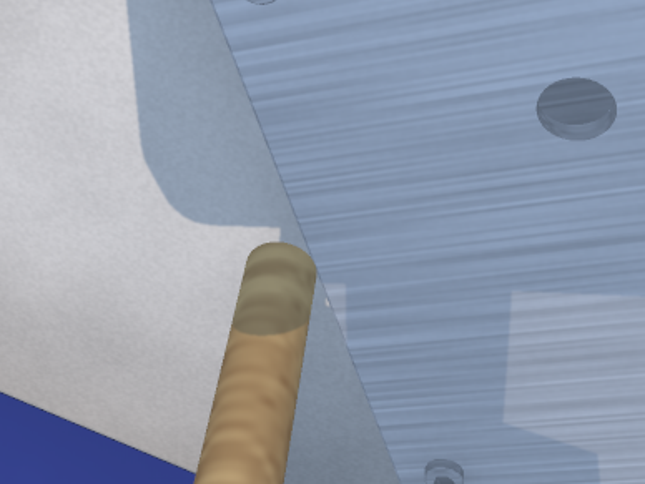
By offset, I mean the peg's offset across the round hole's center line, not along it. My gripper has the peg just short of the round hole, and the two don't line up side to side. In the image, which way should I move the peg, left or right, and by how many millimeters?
Right, 25.1 mm
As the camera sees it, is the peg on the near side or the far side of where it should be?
the far side
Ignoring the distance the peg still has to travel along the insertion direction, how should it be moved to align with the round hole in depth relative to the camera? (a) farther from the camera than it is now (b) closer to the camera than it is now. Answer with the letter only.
b
